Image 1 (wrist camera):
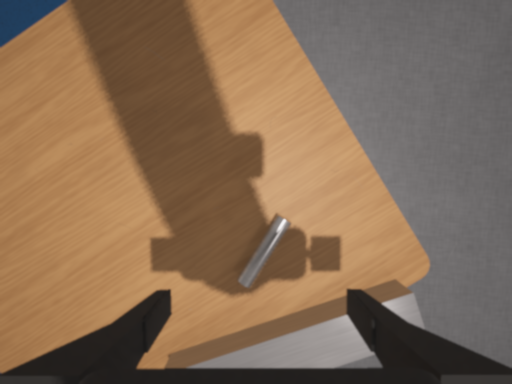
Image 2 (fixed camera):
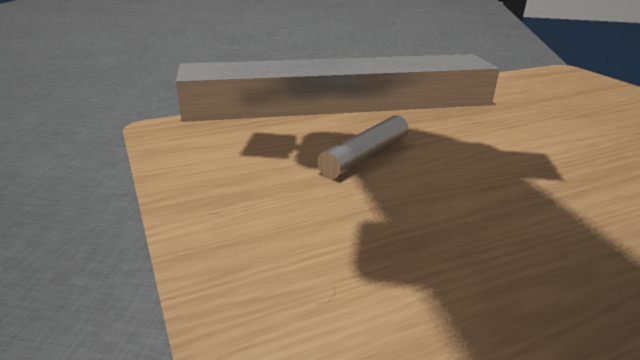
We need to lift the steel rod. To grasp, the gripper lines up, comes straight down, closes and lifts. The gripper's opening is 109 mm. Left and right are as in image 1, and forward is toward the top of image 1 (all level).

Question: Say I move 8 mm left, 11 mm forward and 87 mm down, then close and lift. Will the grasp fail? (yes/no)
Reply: no

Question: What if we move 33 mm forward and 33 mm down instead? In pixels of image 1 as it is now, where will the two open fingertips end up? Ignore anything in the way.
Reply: [185, 236] and [331, 235]

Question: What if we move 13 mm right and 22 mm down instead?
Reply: [199, 286] and [353, 285]
